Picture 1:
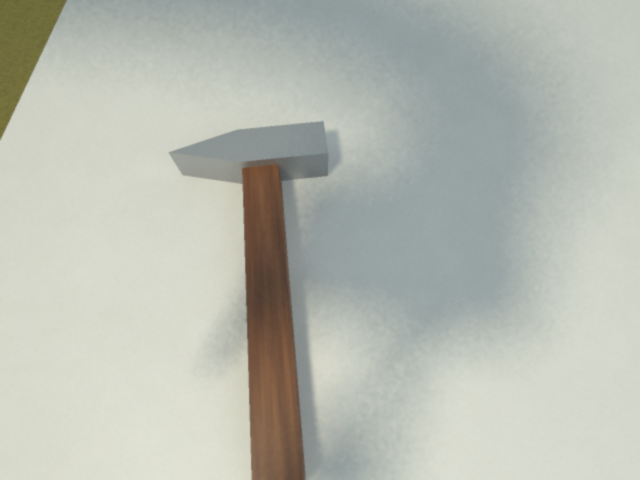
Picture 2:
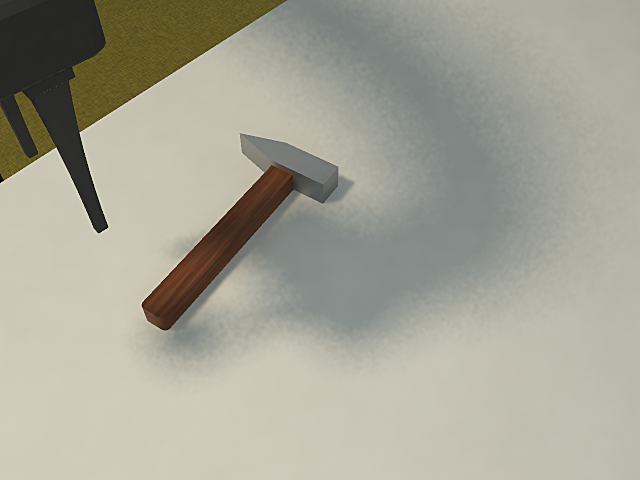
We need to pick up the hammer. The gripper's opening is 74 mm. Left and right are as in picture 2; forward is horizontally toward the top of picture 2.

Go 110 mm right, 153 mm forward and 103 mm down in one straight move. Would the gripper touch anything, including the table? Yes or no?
Yes
